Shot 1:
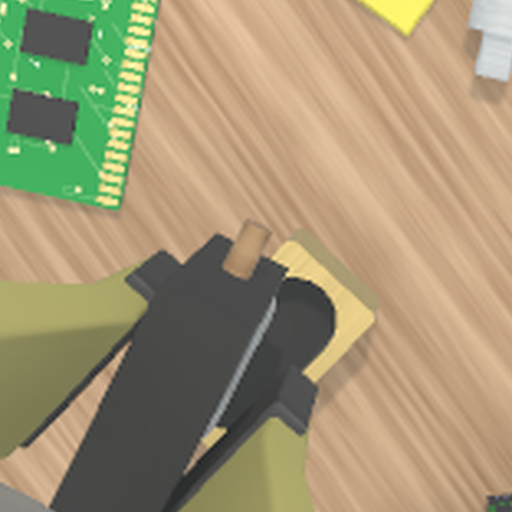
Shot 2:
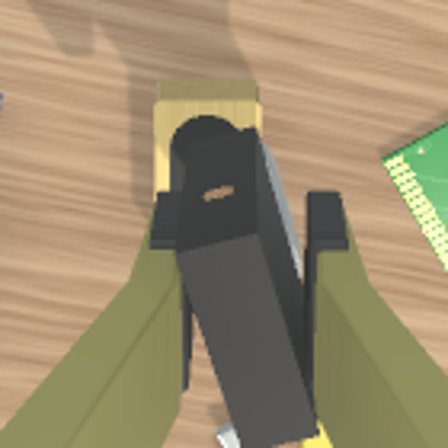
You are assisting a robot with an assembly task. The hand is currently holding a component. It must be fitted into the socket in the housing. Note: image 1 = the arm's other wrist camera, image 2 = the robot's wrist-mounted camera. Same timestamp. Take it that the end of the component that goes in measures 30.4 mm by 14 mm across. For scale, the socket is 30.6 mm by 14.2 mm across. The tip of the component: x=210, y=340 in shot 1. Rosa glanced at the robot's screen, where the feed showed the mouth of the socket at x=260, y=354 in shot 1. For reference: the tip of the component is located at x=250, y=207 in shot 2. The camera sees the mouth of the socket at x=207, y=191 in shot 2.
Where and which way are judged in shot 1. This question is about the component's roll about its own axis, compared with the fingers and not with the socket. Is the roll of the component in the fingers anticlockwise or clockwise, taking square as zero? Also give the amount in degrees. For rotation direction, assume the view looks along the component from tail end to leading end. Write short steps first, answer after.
Across its leading end, its midline runs from x=172, y=321 to x=248, y=358
Square in the fingers, that would run from x=178, y=312 to x=241, y=368
So it's rolled about 16° anticlockwise
Answer: anticlockwise, 16 degrees
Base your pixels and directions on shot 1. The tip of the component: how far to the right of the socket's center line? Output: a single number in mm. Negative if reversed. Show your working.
Leading end at x=210, y=340, socket at x=260, y=354
Gap along the axis ≈ 9.9 mm
Pushed straight in, it lands at x=221, y=326
Its miss has a component of 38.1 px to the left
Scale that way ≈ 6.0 px/mm
Offset = 38.1 / 6.0 = 6.4 mm
Answer: -6.4
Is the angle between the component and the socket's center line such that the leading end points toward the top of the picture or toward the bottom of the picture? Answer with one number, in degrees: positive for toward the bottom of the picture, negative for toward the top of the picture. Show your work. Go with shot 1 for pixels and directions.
Leading end at x=210, y=340
30 mm back along its center line: x=172, y=392
If it were straight, that would be at x=165, y=392
The difference has a component of 0.3 px toward the bottom of the picture
At about 7.2 px/mm, that's 0.3 / 7.2 = 0.0 mm
Its tail end leans asin(0.0 / 30) = 0° that way
Answer: 0
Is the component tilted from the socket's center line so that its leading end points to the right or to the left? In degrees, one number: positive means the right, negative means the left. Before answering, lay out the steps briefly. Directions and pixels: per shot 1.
Leading end at x=210, y=340
30 mm back along its center line: x=172, y=392
If it were straight, that would be at x=165, y=392
The difference has a component of 7.0 px to the right
At about 7.43 px/mm, that's 7.0 / 7.43 = 0.9 mm
Its tail end leans asin(0.9 / 30) = 2° that way, so its leading end points to the left
Answer: -2
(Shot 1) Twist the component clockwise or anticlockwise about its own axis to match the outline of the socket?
clockwise
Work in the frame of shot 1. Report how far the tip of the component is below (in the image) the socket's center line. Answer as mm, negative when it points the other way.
-4.8
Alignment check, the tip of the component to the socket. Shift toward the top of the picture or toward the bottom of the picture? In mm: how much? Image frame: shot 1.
down, 4.8 mm
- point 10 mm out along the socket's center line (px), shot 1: x=250, y=369
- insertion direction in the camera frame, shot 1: [0.02, -0.13, 0.99]
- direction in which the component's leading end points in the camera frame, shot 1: [-0.02, -0.14, 0.99]
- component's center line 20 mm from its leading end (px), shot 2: x=249, y=256
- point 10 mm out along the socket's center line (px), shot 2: x=206, y=212
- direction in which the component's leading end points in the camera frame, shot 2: [0.02, -0.43, 0.90]
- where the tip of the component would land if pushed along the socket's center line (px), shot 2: x=248, y=186
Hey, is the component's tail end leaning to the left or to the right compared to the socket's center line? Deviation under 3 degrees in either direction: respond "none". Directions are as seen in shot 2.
none
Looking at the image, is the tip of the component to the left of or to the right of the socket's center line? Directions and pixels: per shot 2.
right
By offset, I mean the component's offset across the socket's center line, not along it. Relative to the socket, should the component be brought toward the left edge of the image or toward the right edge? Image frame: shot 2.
It should be brought toward the left edge.
